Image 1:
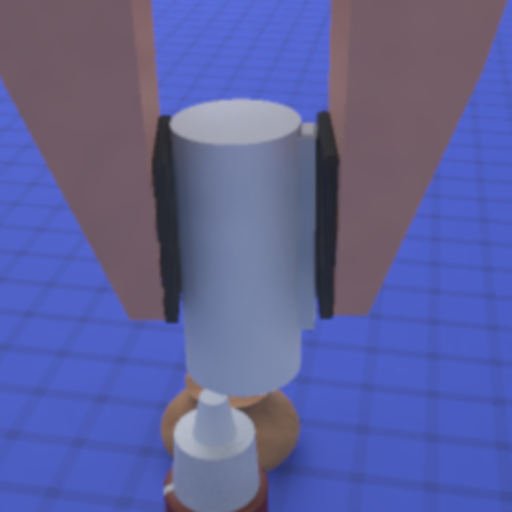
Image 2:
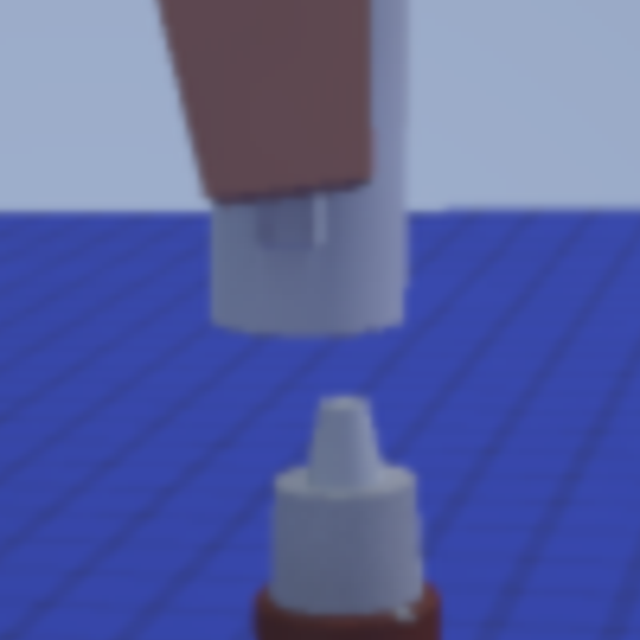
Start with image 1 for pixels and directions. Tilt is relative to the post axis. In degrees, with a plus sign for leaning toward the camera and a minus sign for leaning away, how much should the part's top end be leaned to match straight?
+2°

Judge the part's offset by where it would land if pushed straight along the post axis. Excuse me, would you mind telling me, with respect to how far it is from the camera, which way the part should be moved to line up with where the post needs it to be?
Farther from the camera

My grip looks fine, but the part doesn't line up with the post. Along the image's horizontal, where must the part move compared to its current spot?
To the left of it.

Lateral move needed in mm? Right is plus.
-5 mm

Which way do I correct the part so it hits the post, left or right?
left
